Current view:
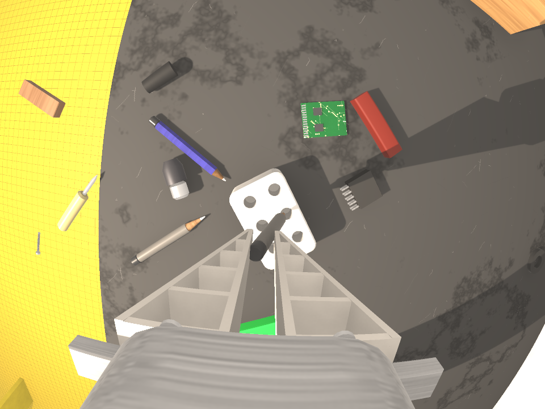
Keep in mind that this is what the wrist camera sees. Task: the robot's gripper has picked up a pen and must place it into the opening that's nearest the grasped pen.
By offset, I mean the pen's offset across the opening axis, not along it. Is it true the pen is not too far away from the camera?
Yes
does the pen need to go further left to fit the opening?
no
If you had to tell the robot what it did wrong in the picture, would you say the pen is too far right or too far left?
I'd say it's too far left.
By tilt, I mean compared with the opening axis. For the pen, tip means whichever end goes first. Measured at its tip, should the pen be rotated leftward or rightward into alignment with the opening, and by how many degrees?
Leftward, 13°
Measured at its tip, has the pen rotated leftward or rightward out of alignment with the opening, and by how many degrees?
Rightward, 13°
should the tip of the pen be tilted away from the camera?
no
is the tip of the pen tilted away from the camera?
yes
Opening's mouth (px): (286, 213)
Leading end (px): (284, 212)
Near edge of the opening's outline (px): (284, 208)
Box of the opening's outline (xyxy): [280, 207, 293, 219]
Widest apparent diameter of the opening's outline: 12 px
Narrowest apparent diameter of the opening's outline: 12 px
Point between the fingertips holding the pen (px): (263, 235)
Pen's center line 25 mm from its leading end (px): (278, 220)
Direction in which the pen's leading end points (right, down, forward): [0.20, -0.20, 0.96]
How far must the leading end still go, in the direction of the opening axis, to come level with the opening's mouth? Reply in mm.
Unclear at this size: probably 0 to 20 mm. A closer look would settle it.
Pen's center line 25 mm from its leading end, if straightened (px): (287, 221)
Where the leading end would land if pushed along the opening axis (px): (284, 211)
